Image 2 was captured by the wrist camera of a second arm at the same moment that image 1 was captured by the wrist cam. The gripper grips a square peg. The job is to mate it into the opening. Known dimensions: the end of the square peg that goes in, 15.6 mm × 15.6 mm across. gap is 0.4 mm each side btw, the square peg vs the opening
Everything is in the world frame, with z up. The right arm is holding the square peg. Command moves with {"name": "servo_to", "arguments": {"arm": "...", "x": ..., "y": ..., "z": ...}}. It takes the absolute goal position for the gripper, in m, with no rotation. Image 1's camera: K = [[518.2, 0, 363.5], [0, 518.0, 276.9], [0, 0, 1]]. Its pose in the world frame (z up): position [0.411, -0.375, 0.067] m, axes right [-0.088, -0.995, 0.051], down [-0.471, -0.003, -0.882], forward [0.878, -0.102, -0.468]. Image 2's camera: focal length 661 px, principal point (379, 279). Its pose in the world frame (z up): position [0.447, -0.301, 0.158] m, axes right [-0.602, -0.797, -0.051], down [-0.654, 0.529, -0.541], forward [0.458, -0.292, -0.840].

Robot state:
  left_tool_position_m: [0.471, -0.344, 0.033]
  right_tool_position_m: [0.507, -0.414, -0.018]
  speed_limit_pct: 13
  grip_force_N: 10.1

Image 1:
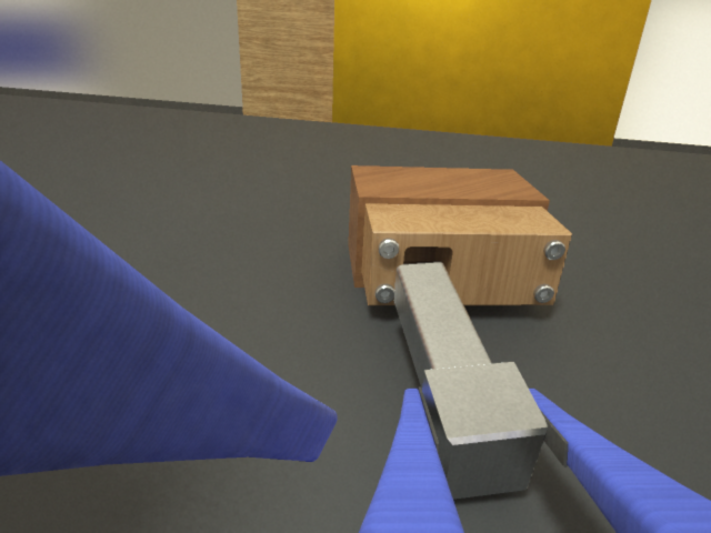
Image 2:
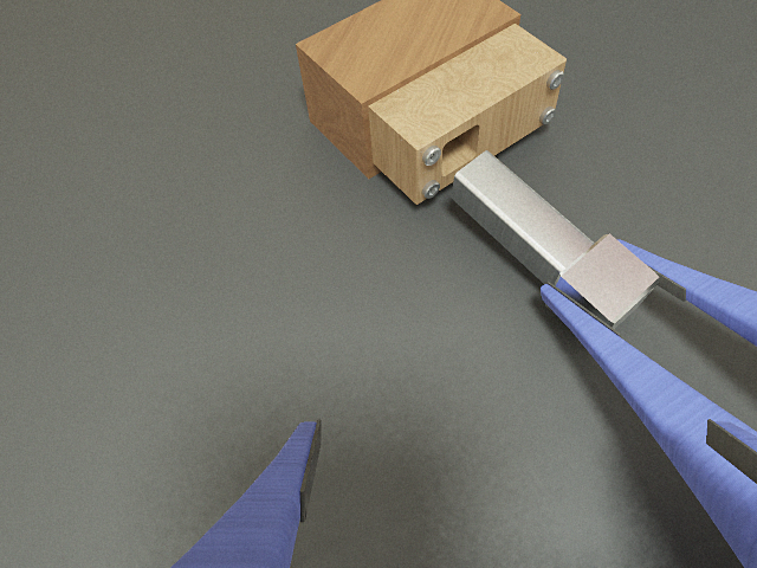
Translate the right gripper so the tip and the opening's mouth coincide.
{"name": "servo_to", "arguments": {"arm": "right", "x": 0.517, "y": -0.419, "z": -0.018}}

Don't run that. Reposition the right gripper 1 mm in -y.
{"name": "servo_to", "arguments": {"arm": "right", "x": 0.507, "y": -0.415, "z": -0.018}}
